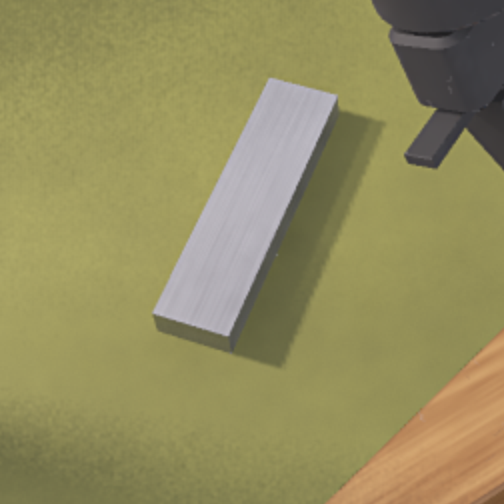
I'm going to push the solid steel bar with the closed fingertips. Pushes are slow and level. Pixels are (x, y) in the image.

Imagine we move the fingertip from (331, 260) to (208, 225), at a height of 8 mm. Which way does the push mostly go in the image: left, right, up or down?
left

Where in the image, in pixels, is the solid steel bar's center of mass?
(251, 208)

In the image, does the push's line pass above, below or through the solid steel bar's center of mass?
Below it

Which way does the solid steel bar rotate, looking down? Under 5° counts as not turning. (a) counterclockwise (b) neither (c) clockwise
c
